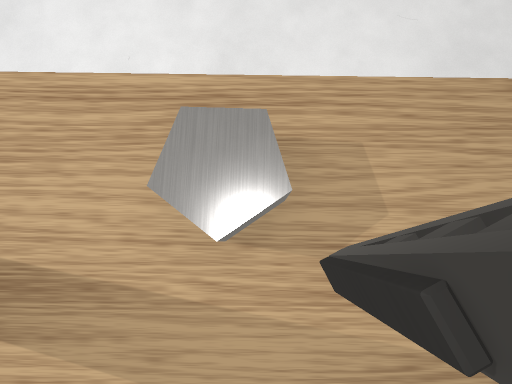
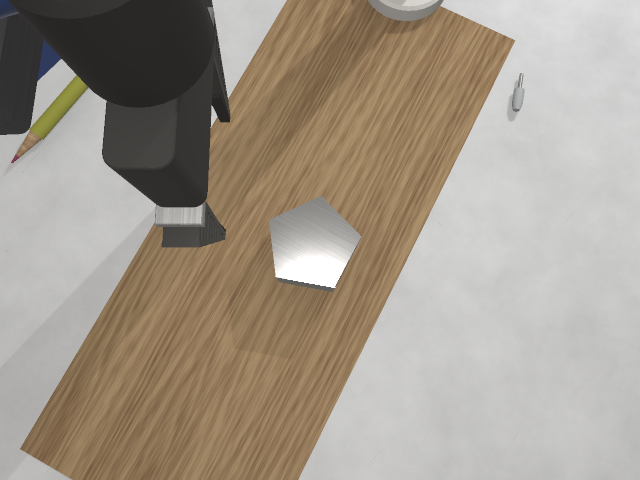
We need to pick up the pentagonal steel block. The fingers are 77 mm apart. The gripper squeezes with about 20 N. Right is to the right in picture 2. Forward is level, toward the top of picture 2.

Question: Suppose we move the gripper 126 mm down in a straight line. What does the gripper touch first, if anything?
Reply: Nothing
